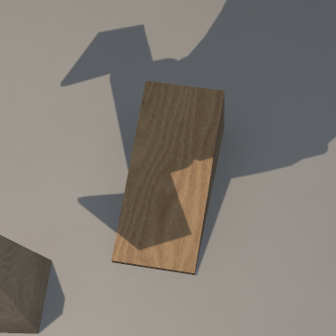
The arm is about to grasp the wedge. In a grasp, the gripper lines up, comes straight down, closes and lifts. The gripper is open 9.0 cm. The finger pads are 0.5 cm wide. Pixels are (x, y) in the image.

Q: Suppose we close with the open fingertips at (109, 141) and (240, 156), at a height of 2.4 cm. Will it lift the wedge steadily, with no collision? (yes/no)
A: yes
